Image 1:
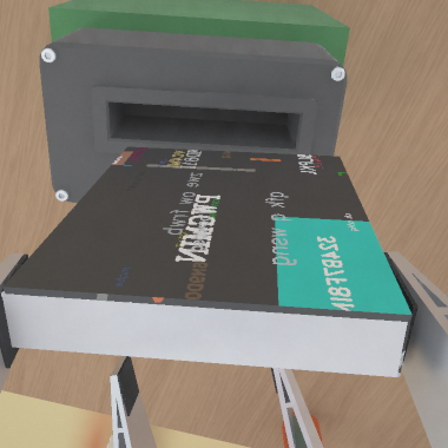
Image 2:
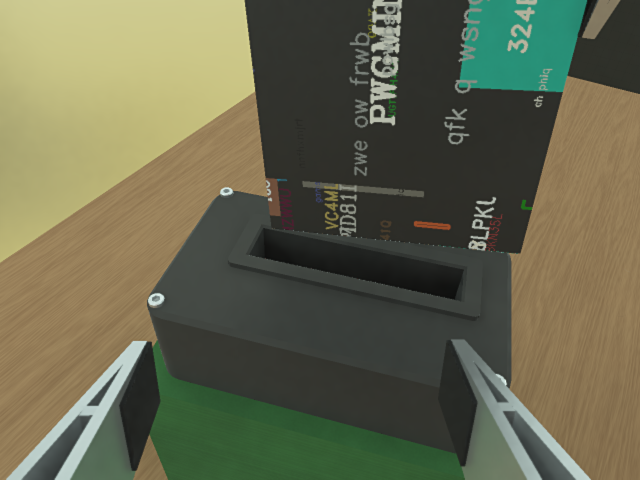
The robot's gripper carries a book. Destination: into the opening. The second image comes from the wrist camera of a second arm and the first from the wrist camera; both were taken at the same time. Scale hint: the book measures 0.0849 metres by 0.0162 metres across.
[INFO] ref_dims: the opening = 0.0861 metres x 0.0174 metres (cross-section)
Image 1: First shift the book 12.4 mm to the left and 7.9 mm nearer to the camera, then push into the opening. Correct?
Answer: No. Tilt the book's rear end 5° to the right and 4° further from the camera, pivoting on its leading end. Roll it 3° clockwise, as seen from its rear end. Then make that move, and push it straight in.
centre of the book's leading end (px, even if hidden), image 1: (231, 169)
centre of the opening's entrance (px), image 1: (204, 126)
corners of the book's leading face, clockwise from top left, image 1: (129, 148), (337, 157), (334, 190), (131, 180)
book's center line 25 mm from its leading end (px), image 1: (226, 194)
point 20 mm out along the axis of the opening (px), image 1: (202, 143)
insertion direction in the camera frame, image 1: [0.00, -0.42, 0.91]
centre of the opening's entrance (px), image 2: (356, 260)
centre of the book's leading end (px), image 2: (392, 228)
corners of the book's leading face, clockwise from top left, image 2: (284, 206), (514, 228), (518, 253), (273, 228)
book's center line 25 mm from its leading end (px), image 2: (396, 167)
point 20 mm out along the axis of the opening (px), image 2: (360, 223)
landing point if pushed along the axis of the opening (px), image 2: (383, 280)
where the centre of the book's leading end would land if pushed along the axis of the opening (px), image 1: (230, 143)
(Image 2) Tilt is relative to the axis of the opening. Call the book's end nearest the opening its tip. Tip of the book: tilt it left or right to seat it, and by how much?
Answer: Left by 5°
